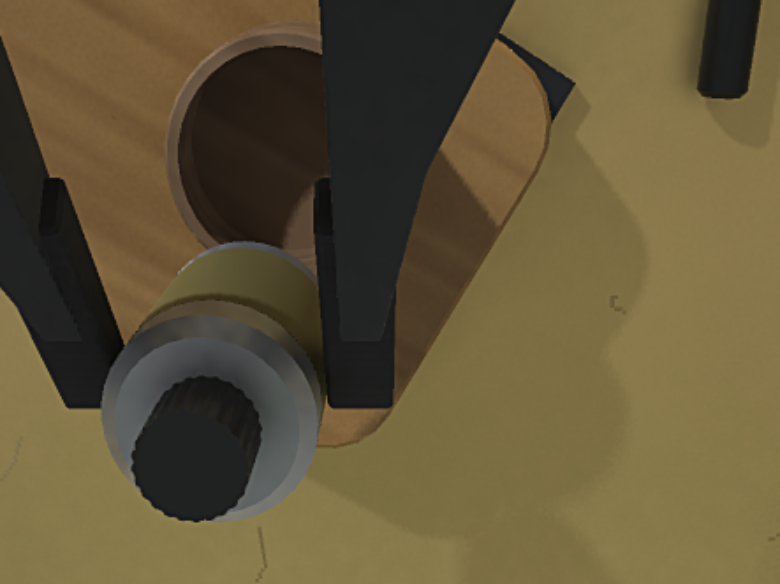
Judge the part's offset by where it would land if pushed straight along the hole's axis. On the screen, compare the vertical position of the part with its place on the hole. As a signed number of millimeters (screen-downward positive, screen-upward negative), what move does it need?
-22 mm

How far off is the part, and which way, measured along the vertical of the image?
22 mm toward the bottom

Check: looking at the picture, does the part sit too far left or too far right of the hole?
Too far left

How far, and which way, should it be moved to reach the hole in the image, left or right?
5 mm right

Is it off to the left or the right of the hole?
left
